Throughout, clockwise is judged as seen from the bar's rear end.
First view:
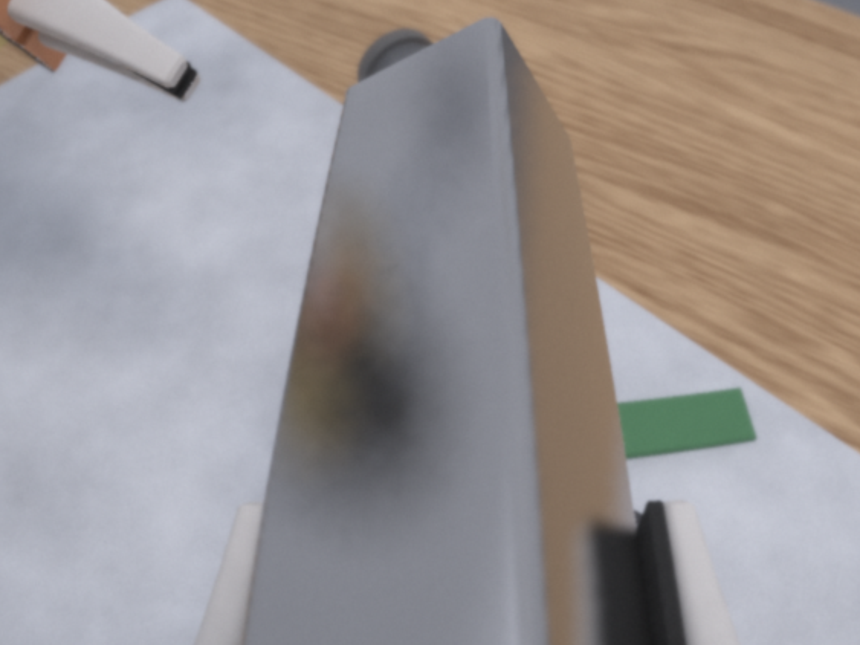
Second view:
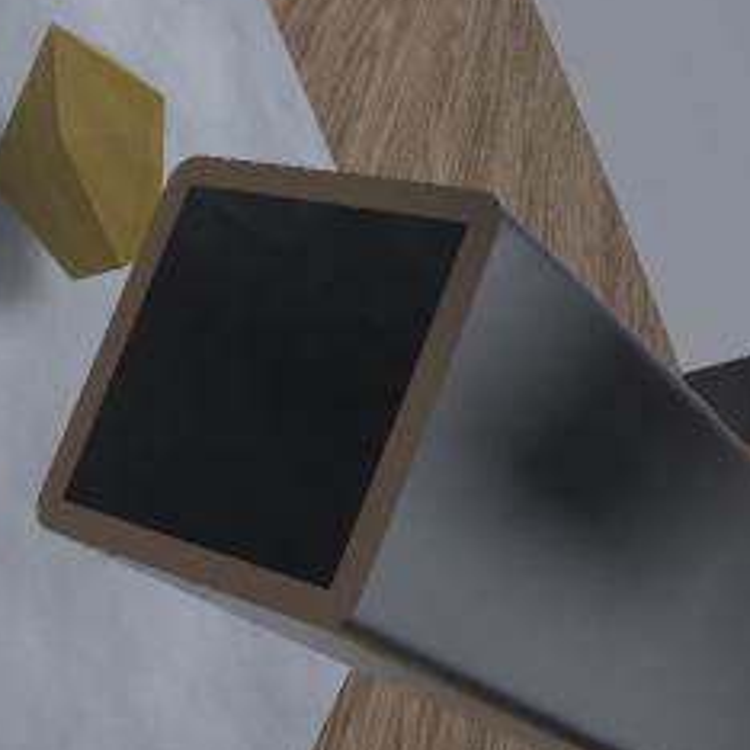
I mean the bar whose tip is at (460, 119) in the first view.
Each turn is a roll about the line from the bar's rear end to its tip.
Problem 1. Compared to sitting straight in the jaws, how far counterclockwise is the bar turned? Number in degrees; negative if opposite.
29

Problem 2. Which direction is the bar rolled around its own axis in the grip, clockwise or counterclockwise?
Counterclockwise
